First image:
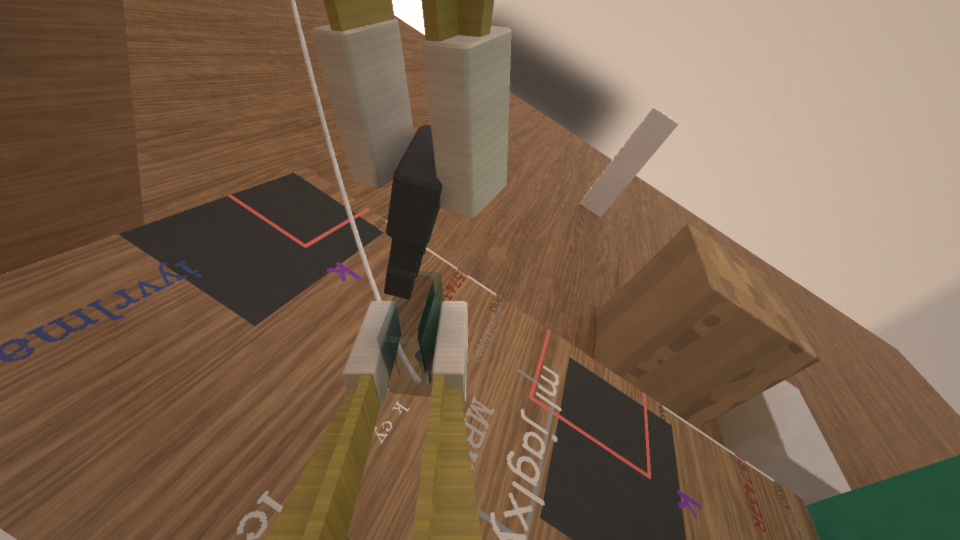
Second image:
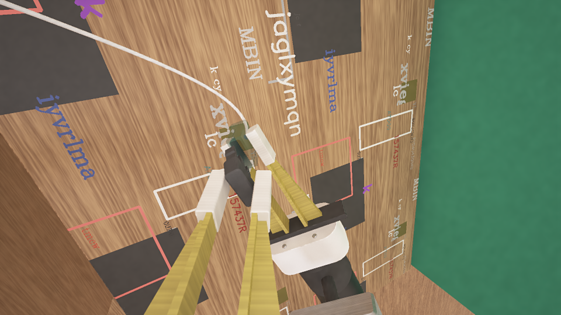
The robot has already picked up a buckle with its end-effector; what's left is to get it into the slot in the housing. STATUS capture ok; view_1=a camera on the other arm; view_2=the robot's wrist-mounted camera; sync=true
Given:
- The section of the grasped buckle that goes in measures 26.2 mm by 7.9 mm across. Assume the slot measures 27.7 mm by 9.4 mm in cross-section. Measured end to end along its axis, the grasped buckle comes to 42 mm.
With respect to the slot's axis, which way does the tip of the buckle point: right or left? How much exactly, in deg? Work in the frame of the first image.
left, 16 degrees
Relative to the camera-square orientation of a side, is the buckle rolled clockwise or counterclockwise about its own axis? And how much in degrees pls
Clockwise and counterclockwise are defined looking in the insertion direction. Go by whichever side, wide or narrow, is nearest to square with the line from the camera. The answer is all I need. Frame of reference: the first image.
clockwise, 6 degrees
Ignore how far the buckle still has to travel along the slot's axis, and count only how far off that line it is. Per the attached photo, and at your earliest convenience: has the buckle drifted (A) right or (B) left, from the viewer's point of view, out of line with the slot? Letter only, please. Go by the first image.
A
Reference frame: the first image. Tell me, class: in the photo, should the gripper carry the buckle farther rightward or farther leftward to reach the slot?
It should carry it farther leftward.
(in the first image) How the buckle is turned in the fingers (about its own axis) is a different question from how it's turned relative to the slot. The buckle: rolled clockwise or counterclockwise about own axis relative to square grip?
counterclockwise
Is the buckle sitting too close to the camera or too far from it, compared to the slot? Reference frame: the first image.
Too far
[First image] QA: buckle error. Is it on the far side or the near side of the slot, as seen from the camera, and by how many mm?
Far side, 3.5 mm
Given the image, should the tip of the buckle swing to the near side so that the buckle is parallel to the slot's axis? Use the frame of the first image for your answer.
yes
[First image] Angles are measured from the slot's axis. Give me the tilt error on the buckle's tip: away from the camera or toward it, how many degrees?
Away from the camera, 6°
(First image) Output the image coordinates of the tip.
[406, 269]
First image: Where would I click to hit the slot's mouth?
[411, 303]
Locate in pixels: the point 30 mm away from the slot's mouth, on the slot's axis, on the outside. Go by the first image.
[395, 230]
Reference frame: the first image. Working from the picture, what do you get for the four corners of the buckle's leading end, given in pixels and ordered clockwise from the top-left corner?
[403, 243], [425, 249], [409, 300], [383, 293]
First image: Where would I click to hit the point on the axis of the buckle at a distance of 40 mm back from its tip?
[428, 157]
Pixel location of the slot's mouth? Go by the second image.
[242, 154]
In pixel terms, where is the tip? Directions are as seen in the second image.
[237, 159]
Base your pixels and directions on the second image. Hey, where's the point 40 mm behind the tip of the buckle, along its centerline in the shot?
[243, 188]
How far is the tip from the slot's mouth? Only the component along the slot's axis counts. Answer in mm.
12.0 mm
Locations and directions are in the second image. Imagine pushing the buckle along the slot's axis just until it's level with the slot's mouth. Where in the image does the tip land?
[239, 151]
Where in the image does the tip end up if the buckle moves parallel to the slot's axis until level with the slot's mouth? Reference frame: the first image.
[411, 296]
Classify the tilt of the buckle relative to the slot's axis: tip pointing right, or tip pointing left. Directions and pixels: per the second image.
left
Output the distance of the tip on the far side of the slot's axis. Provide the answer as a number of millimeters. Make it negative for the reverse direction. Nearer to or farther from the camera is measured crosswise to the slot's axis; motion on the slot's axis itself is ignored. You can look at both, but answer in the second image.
-2.1
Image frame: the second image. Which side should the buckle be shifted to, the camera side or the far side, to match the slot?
The far side, 2.1 mm.
